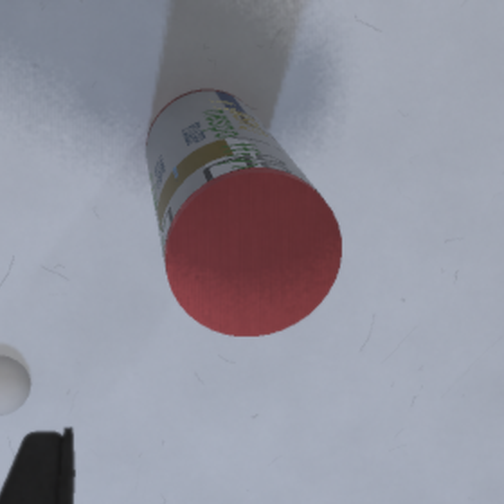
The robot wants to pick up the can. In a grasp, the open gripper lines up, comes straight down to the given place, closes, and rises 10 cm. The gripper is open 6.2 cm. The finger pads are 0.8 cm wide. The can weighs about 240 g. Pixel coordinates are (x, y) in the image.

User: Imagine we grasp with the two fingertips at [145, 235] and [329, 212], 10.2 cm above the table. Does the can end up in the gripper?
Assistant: Yes
